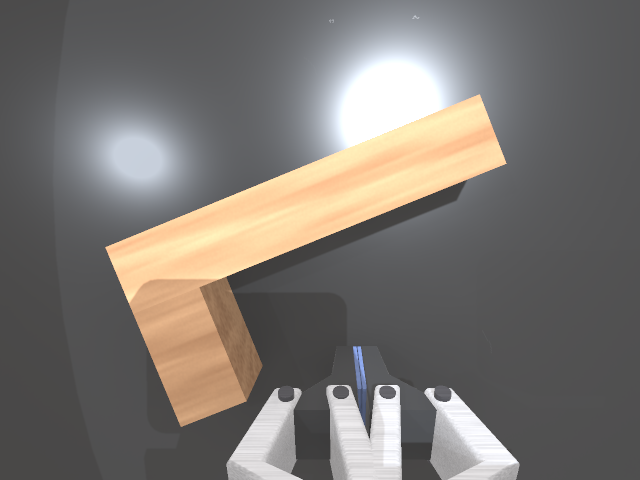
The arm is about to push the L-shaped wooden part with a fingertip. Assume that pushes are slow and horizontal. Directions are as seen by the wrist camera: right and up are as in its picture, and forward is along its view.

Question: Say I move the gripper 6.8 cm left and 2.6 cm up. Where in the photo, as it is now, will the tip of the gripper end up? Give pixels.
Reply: (159, 292)

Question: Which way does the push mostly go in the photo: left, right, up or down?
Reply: left

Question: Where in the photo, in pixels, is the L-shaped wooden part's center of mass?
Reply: (281, 240)

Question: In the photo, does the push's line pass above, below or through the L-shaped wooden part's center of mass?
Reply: Below it

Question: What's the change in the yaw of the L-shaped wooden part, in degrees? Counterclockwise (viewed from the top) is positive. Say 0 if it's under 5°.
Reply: -51
